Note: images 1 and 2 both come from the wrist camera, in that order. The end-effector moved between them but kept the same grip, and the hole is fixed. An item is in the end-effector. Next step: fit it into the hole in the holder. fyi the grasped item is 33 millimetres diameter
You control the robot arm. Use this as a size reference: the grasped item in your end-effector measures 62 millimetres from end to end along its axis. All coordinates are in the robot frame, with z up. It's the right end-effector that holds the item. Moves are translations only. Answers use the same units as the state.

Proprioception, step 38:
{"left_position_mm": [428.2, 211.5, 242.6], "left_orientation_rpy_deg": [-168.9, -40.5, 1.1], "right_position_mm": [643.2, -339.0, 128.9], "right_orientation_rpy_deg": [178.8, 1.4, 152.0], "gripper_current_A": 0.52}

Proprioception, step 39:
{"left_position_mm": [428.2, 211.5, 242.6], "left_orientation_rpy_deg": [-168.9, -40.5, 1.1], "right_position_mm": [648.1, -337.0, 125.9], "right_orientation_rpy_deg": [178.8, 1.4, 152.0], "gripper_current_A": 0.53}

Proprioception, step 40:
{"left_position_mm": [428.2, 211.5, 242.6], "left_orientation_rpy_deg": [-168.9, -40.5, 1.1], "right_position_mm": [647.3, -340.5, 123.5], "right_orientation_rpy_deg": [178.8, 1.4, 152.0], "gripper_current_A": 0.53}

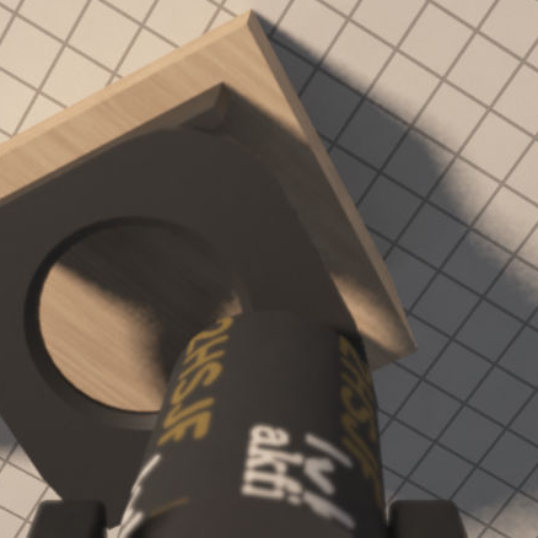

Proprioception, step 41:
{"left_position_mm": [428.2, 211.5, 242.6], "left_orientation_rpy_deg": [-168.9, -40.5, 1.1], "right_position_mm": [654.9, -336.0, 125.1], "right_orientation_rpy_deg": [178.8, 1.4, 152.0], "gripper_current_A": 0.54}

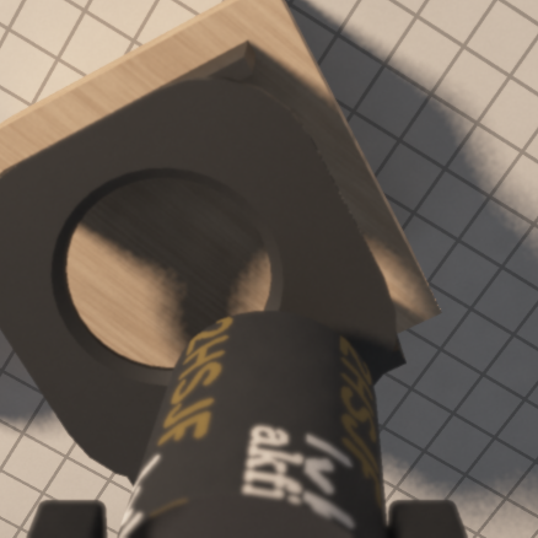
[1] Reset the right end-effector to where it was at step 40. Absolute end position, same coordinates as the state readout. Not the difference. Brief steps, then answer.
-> Now at [654.9, -336.0, 125.1]
Move by [-7.6, -4.5, -1.6]
x: 654.9 - 7.6 = 647.3
y: -336.0 - 4.5 = -340.5
z: 125.1 - 1.6 = 123.5
Answer: [647.3, -340.5, 123.5]

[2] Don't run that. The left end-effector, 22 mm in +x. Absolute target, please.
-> [450.2, 211.5, 242.6]
